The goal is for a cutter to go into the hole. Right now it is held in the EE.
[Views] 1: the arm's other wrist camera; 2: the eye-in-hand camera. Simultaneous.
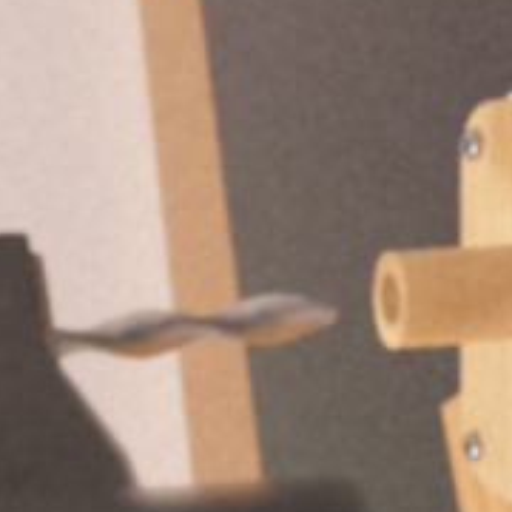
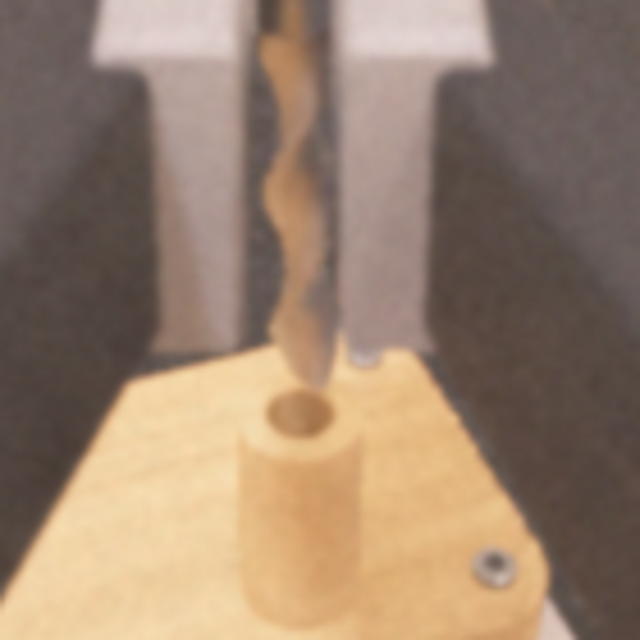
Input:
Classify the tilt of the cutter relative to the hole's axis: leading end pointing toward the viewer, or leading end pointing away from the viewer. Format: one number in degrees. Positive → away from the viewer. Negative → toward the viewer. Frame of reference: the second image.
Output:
+2
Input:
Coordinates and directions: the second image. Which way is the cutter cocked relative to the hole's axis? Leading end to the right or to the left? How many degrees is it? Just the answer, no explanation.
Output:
Right, 2°
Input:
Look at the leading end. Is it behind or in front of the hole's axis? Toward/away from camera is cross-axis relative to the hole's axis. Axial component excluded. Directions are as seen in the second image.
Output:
In front
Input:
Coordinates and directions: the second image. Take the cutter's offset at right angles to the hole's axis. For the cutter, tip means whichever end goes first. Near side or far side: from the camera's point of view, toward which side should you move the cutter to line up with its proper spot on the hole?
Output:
Far side
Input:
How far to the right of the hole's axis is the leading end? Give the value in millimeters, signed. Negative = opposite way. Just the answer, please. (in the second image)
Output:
0
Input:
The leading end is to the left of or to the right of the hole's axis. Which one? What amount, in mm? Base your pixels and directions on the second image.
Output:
0 mm
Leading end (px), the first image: (328, 313)
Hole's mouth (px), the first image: (390, 300)
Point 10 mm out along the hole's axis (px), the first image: (303, 306)
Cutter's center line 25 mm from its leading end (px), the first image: (109, 338)
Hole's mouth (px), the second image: (300, 414)
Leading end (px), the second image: (305, 369)
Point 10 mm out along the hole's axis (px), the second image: (300, 325)
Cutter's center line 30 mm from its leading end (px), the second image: (296, 76)
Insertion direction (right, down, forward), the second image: [0.00, 0.87, 0.49]
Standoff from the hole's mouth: 8 mm
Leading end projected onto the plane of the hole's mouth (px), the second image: (305, 440)
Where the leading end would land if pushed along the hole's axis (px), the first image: (399, 309)
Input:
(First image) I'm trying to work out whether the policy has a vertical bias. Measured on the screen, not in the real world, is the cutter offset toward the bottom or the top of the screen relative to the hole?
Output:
Bottom
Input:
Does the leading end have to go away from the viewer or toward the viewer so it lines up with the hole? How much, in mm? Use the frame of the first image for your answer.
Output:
Away, 3 mm
